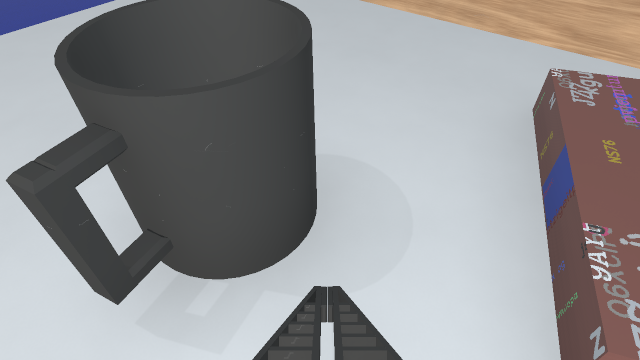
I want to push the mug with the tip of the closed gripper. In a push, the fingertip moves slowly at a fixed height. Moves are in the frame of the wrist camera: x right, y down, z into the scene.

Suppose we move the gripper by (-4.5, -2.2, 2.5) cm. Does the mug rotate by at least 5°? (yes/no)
yes

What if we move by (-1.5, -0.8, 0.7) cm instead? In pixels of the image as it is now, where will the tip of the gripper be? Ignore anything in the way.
(287, 267)
